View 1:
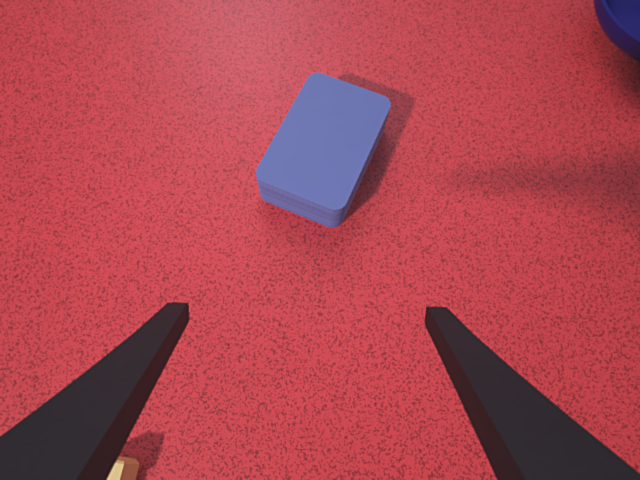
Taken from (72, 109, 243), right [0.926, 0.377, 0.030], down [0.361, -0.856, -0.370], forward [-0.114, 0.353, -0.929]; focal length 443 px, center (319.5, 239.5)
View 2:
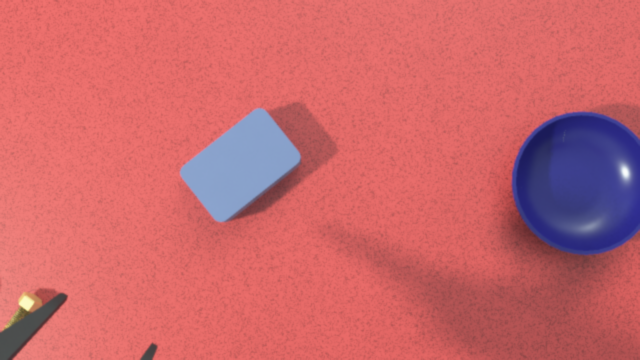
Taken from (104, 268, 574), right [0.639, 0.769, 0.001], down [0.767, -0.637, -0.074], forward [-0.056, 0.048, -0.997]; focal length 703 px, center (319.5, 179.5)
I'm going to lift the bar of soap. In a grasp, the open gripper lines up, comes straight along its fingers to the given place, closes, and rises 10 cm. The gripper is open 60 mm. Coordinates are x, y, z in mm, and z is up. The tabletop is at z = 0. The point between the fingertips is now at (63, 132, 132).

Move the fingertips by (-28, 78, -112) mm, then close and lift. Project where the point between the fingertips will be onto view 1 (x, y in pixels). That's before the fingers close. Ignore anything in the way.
(315, 210)

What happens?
A finger catches its edge, and pushes it aside.
